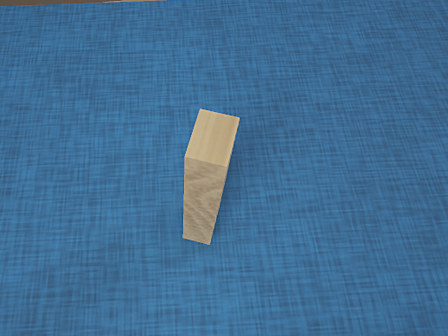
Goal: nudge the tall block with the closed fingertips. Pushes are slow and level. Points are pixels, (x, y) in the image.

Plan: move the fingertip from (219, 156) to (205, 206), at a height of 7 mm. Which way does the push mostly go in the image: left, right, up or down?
down

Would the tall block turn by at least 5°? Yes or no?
No
